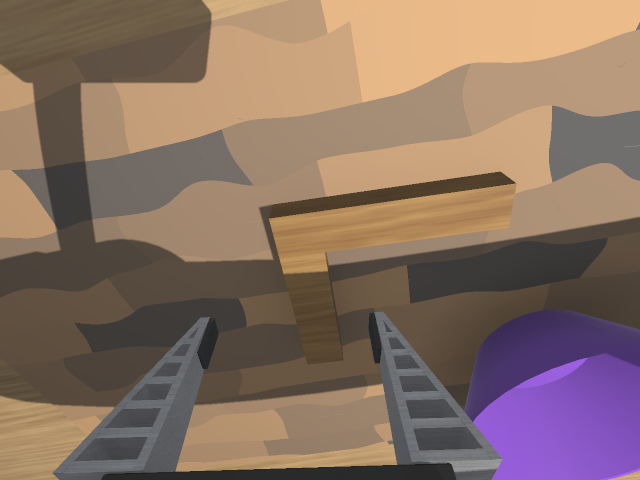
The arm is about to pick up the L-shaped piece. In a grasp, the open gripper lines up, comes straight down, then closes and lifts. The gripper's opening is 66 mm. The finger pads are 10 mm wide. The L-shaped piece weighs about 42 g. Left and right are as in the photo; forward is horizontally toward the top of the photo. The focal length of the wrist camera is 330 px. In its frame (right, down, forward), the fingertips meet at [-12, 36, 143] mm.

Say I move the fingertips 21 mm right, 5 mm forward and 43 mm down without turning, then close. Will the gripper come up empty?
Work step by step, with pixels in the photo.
Open fingertips: [274, 258] and [397, 254]
Their height above the table: 7 mm
Way in: clear.
The fingers overlap it by 8 mm from their tips.
Width at the pads: 23 mm
Once gripped, the pads press on it head-on.
Weight: about 42 g
Center of mass: [353, 258], 27 mm horizontally from the middle of where it's gripped
The pads can hold that.
Answer: No.
